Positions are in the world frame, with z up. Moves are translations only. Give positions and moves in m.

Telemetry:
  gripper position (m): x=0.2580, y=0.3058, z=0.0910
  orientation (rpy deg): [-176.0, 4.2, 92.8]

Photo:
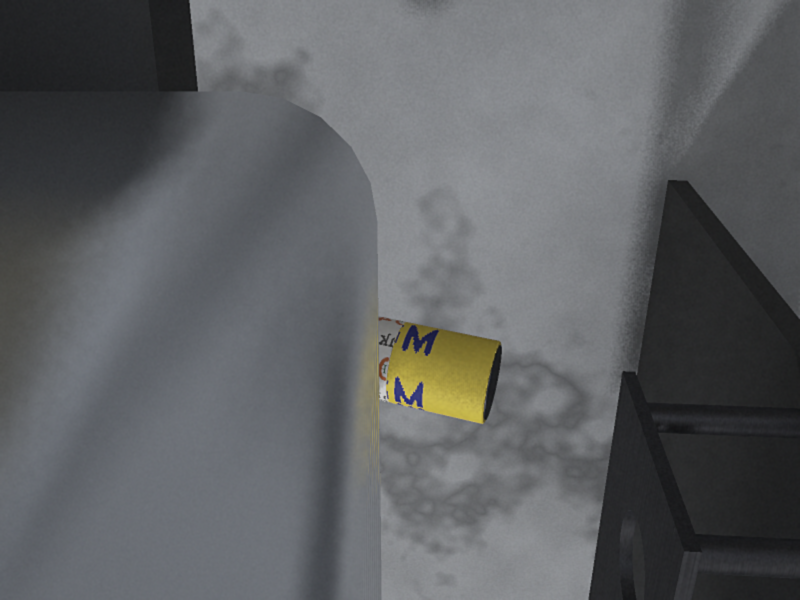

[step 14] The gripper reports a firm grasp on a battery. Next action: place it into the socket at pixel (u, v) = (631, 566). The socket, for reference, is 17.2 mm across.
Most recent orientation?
[-176.0, 4.2, 92.8]
